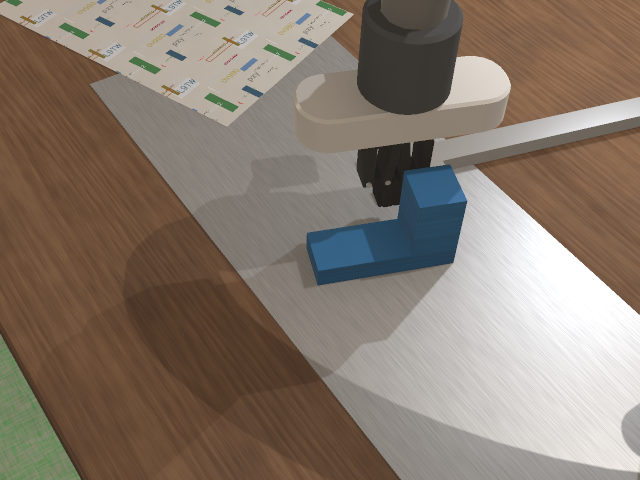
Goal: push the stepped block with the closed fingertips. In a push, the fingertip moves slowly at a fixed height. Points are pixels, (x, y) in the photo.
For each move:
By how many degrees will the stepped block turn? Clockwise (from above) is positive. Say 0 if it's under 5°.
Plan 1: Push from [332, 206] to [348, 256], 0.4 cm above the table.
-28
